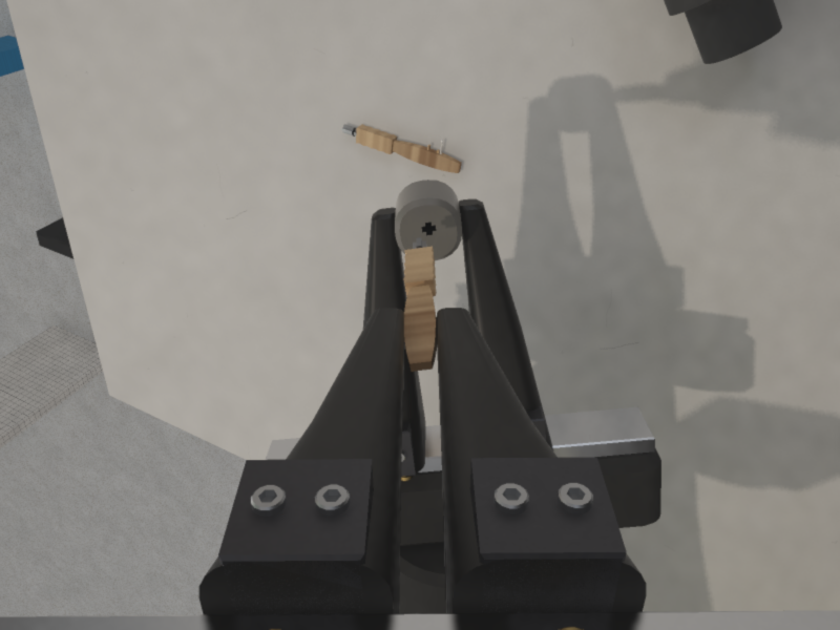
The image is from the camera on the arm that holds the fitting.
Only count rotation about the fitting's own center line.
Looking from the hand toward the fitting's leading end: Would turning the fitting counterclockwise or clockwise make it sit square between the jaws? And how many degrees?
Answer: 7.9° clockwise
